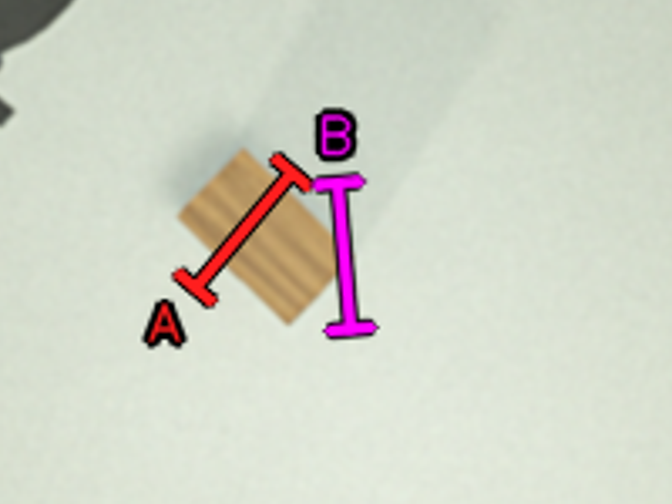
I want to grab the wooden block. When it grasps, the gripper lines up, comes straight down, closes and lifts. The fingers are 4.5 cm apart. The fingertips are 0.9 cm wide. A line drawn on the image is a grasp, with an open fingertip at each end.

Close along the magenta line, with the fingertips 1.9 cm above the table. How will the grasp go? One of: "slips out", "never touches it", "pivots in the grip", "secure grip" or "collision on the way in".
slips out
